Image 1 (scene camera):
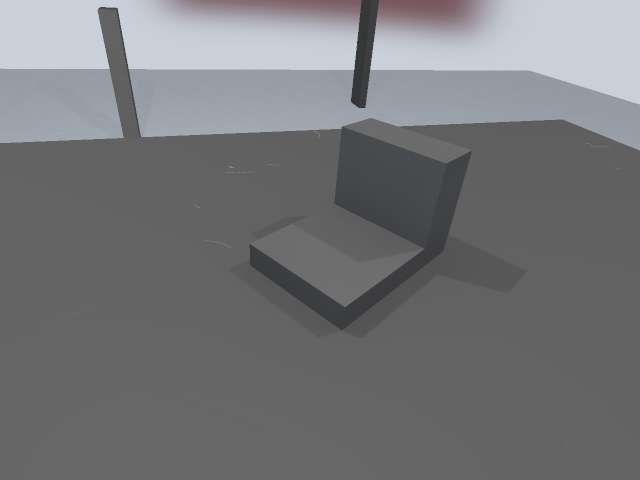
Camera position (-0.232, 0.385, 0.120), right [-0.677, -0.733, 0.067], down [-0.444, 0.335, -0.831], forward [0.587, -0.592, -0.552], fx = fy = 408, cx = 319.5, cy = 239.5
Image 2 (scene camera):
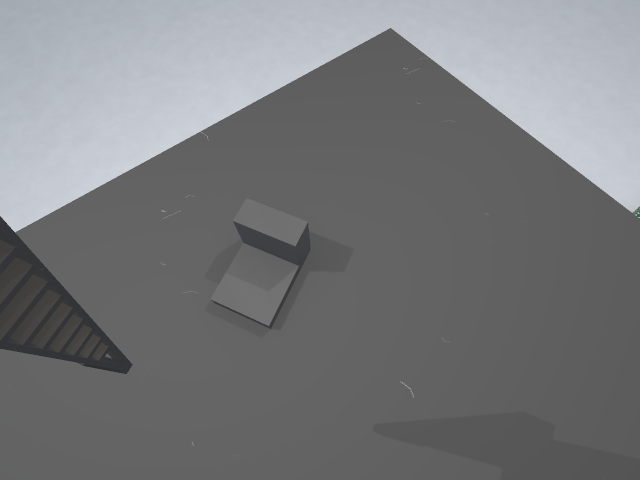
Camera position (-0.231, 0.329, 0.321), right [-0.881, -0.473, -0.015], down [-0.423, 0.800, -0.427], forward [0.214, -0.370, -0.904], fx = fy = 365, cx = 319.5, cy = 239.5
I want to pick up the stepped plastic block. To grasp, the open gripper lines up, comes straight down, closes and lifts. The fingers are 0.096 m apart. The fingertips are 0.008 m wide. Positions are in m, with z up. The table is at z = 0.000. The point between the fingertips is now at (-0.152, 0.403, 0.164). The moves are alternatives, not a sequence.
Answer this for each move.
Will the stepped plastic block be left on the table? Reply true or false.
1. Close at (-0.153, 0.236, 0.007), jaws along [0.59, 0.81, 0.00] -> true
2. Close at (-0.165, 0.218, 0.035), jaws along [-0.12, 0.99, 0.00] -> true
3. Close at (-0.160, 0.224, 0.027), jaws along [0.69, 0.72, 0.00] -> true
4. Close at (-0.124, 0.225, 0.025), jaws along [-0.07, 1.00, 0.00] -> false
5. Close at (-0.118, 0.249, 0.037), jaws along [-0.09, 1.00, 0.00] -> false
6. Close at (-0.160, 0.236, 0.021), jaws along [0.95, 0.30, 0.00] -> true
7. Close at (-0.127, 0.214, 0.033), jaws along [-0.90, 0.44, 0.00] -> true
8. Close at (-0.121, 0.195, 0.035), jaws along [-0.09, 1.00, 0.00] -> false
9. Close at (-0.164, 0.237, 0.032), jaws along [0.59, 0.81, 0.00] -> true
